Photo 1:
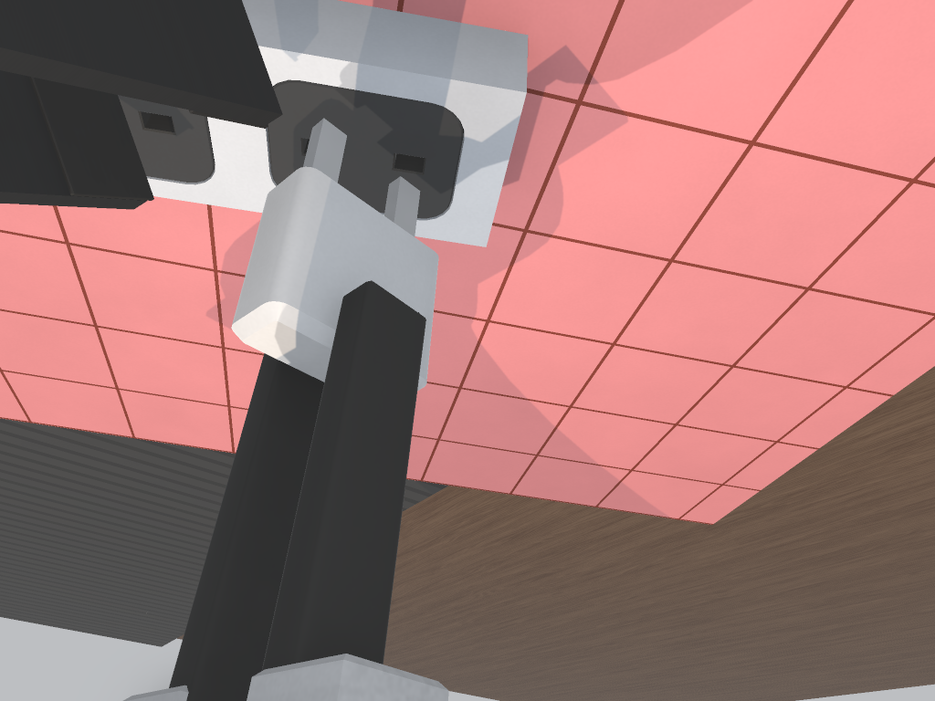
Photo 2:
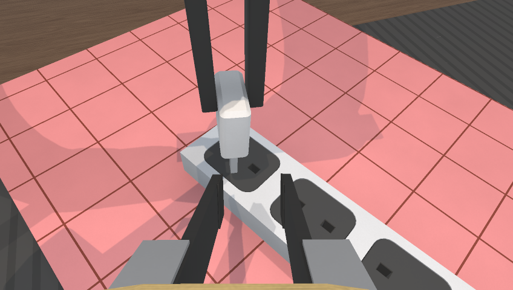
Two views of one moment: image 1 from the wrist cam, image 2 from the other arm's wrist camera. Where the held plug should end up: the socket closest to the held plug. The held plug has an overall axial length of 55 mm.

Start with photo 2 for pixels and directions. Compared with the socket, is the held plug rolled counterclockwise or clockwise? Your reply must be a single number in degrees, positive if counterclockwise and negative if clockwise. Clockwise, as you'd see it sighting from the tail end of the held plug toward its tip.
-38
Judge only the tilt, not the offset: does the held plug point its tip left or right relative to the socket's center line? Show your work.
Tip at (231, 155)
50 mm back along its center line: (231, 96)
If it were straight, that would be at (229, 99)
The difference has a component of 2.6 px right
At about 1.9 px/mm, that's 2.6 / 1.9 = 1.4 mm
Its tail end leans asin(1.4 / 50) = 2° that way, so its tip points left
Answer: left
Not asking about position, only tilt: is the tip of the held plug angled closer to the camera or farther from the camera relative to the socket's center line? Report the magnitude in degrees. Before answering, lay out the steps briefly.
If it were straight, the held plug would be seen about 36° from end-on
It's seen about 39° from end-on
Its tail end leans 39 - 36 = 3° farther from the camera, so its tip points closer to the camera
Answer: closer, 3 degrees
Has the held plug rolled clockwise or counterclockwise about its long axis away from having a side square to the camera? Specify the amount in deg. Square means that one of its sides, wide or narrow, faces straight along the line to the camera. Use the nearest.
counterclockwise, 7 degrees
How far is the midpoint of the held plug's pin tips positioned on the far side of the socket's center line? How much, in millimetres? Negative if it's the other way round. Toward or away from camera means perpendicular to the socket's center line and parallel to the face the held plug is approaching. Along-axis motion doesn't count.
-3.7
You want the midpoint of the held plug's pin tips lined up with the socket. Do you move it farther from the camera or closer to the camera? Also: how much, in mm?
farther, 3.7 mm
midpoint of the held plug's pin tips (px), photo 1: (369, 159)
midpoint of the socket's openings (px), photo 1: (363, 156)
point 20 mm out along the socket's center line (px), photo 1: (350, 216)
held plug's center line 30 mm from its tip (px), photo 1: (350, 263)
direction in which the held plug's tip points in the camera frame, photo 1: [0.05, -0.85, 0.52]
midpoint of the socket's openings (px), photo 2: (241, 158)
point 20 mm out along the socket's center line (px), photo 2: (242, 140)
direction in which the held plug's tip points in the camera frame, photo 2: [-0.06, 0.65, 0.76]
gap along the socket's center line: 9.0 mm
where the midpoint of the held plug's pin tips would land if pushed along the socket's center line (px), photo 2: (231, 163)
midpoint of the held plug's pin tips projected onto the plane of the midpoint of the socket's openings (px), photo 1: (374, 133)
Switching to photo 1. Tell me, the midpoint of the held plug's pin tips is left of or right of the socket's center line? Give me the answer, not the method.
right
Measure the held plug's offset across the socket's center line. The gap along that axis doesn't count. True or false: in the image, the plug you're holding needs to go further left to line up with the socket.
True
